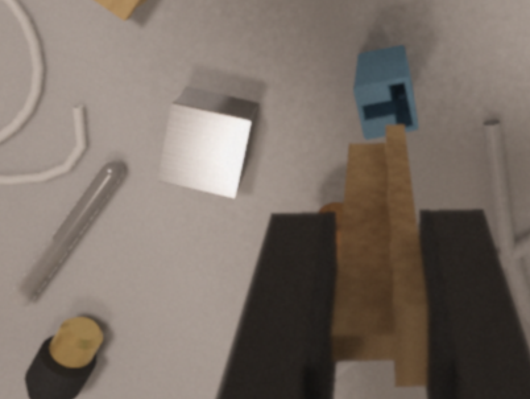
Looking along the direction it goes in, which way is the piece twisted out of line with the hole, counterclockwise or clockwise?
It's twisted 11° clockwise out of line.
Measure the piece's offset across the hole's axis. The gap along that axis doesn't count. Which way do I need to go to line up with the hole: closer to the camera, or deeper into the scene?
Deeper into the scene.
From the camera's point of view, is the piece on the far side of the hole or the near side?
The near side
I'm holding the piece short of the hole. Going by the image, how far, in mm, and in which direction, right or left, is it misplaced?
2.6 mm, left
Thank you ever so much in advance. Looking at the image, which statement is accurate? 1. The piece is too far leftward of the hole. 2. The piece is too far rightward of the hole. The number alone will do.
1
